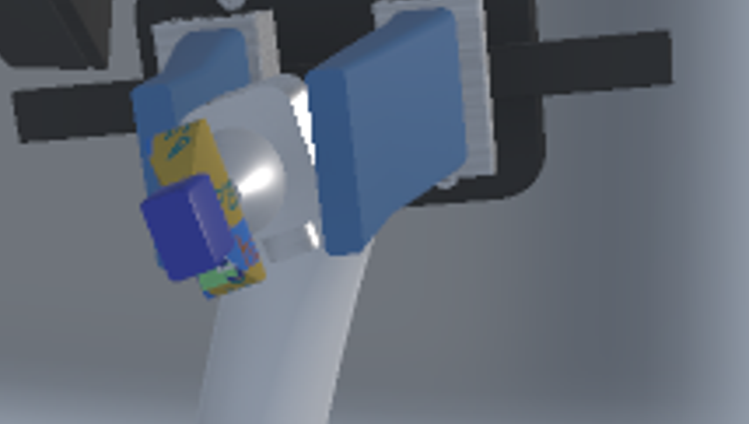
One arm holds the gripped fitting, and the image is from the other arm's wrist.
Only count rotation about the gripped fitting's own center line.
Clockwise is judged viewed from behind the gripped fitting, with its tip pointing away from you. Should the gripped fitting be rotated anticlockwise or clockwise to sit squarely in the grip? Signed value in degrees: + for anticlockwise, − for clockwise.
+14
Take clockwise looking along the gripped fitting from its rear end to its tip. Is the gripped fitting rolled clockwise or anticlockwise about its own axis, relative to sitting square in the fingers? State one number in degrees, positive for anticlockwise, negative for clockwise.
-14
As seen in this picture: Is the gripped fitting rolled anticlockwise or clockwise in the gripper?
anticlockwise
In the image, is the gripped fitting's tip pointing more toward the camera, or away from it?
toward
